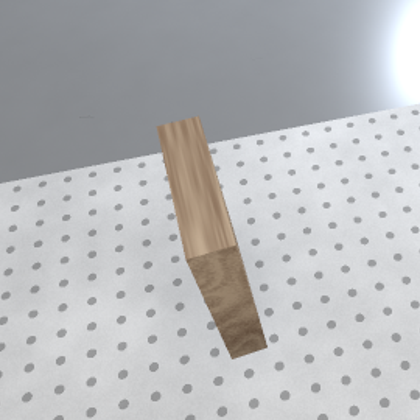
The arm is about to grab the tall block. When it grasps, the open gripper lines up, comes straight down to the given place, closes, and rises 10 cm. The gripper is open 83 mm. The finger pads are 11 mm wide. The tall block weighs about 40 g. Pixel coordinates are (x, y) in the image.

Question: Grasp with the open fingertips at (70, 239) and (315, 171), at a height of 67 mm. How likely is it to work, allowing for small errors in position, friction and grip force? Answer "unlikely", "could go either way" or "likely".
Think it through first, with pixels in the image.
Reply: Way in: clear.
The fingers overlap it by 10 mm from their tips.
Width at the pads: 14 mm
Once gripped, the pads press on it head-on.
Weight: about 40 g
Center of mass: (216, 246), 1 mm horizontally from the middle of where it's gripped
The pads can hold that.
Answer: likely
